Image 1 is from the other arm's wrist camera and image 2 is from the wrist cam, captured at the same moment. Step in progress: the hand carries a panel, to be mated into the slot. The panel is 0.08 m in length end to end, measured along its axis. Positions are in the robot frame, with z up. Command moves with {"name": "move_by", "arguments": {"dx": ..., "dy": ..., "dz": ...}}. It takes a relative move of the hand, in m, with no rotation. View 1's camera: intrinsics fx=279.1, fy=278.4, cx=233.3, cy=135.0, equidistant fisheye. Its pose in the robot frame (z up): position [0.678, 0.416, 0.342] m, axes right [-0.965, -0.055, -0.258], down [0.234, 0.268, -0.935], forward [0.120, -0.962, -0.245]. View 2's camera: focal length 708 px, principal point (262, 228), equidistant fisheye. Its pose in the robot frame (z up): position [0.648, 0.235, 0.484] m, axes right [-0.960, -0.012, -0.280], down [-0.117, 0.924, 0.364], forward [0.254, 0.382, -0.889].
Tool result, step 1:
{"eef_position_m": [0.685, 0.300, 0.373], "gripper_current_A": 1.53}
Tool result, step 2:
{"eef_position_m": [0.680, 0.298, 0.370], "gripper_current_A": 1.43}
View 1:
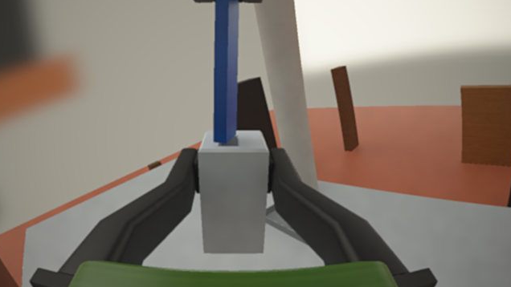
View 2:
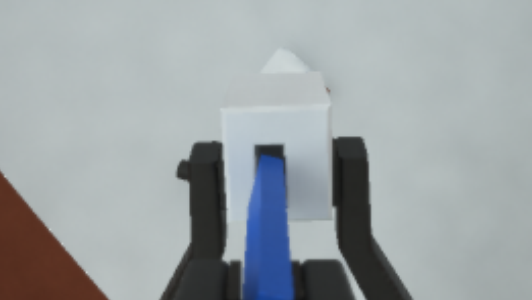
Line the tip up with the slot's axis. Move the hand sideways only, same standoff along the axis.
{"name": "move_by", "arguments": {"dx": -0.001, "dy": -0.002, "dz": 0.000}}

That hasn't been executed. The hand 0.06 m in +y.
{"name": "move_by", "arguments": {"dx": 0.000, "dy": 0.060, "dz": 0.000}}

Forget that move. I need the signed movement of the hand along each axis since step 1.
[-0.005, -0.002, -0.003]

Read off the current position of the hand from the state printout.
[0.680, 0.298, 0.370]
